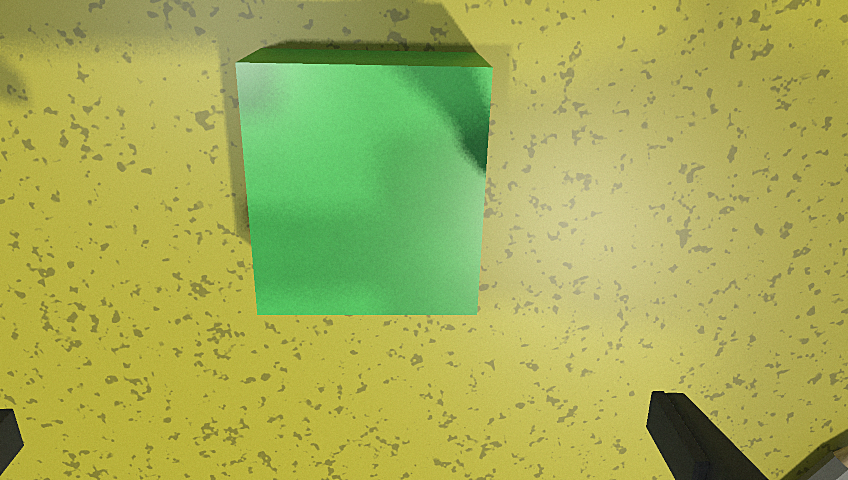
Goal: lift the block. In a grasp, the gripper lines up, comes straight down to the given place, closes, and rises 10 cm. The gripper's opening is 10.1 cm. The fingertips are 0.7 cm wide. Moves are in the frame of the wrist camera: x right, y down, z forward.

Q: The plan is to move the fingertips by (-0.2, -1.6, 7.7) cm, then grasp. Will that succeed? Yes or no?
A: Yes
